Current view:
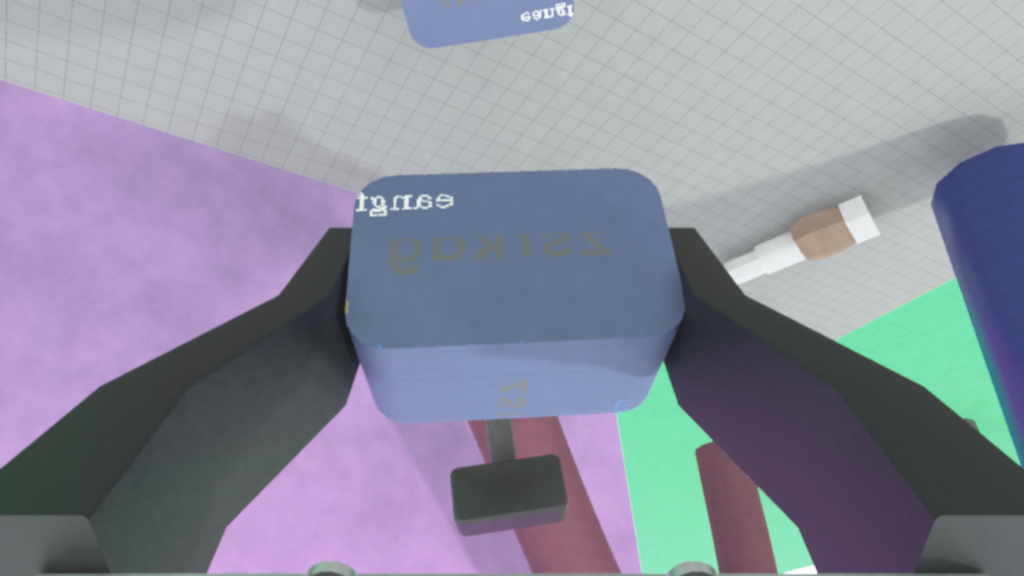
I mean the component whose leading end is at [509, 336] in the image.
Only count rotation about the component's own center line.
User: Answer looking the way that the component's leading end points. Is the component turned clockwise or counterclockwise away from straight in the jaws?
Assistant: counterclockwise

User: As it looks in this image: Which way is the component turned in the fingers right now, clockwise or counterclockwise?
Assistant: counterclockwise

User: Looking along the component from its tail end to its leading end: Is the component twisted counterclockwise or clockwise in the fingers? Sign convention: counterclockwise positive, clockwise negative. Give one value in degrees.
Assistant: 4

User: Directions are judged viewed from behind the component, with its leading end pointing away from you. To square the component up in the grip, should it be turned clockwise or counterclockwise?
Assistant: clockwise
